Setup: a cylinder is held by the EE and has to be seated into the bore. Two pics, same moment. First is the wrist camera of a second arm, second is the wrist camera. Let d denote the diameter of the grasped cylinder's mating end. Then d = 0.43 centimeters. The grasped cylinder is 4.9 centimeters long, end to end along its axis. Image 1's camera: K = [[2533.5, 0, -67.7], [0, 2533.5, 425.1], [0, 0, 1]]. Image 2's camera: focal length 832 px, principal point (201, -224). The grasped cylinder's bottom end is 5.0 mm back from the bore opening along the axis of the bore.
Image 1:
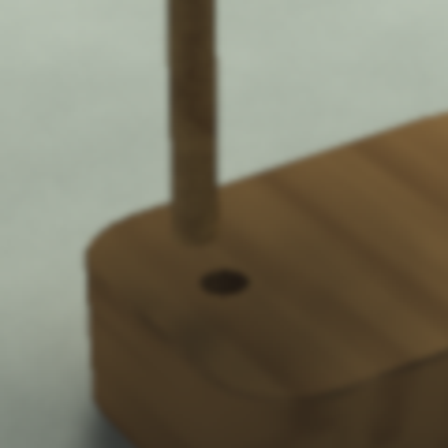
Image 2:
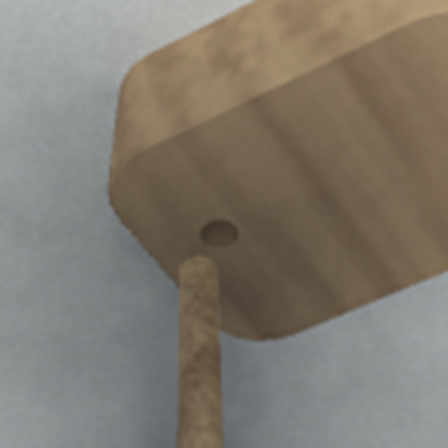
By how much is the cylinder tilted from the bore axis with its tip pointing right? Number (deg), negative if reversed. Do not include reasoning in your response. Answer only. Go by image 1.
0
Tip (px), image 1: (195, 234)
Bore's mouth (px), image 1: (224, 282)
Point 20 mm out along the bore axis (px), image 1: (220, 85)
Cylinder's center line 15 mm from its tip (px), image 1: (192, 84)
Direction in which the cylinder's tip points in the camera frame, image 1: [0.08, 0.82, 0.57]
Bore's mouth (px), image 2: (219, 234)
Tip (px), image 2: (198, 270)
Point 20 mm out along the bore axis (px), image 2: (224, 416)
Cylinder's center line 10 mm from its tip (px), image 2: (199, 360)
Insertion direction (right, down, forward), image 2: [-0.01, -0.36, 0.93]
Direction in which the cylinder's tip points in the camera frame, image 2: [-0.01, -0.35, 0.94]
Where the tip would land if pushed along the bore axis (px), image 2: (198, 231)
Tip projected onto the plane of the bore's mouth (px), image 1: (196, 281)
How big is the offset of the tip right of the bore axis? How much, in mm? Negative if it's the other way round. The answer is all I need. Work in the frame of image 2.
-2.5
